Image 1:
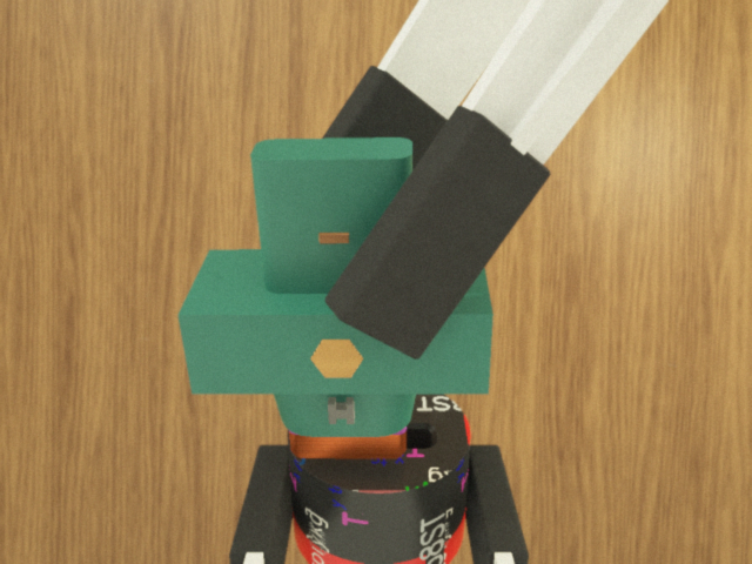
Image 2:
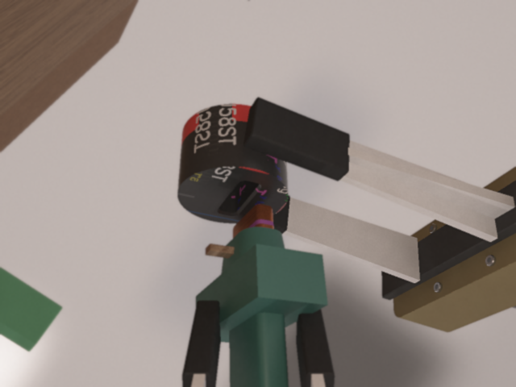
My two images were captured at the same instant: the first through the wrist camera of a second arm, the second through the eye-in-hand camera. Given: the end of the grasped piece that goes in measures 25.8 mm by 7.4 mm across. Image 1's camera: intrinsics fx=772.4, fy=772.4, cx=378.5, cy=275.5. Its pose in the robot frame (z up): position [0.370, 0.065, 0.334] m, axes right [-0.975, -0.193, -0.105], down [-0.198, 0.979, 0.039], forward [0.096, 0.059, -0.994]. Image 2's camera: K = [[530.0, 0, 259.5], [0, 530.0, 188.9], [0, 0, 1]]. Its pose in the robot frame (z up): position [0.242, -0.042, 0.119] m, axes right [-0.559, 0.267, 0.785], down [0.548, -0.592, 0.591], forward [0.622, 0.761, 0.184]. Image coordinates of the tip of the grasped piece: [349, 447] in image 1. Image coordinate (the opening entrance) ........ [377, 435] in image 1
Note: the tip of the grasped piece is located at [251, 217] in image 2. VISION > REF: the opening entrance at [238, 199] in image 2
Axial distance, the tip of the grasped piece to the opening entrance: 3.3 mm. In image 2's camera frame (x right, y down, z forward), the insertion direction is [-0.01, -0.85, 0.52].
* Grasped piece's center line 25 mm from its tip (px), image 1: [344, 357]
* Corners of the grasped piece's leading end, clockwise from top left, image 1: [297, 437], [403, 437], [403, 458], [293, 458]
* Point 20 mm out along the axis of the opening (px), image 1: [377, 364]
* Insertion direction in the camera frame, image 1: [0.00, 0.89, 0.45]
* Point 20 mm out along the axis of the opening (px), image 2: [237, 244]
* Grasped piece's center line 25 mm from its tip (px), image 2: [253, 275]
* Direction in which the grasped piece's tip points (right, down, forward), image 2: [-0.04, -0.87, 0.49]
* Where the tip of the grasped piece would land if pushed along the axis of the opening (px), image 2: [251, 210]
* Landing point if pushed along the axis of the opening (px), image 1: [349, 459]
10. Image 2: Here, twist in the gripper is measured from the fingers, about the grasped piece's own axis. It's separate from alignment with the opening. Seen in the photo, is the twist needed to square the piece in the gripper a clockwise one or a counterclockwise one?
It's a counterclockwise twist.
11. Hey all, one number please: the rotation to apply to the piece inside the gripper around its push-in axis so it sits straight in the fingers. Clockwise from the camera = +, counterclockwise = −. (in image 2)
-26°
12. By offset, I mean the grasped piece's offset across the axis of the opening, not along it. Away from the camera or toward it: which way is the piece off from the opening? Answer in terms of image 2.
away
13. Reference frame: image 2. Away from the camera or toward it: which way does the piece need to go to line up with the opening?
toward
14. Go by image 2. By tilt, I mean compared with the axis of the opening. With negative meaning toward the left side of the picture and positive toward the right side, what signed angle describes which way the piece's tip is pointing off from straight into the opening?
-2°
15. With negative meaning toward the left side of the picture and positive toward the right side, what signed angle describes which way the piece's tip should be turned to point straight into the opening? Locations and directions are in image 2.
+2°
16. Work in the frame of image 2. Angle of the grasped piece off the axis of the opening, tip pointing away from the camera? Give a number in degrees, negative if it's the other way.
-2
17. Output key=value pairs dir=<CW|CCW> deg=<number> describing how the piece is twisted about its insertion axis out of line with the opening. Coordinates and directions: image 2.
dir=CW deg=2
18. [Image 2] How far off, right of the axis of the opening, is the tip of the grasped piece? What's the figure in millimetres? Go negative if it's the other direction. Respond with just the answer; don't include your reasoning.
5.4
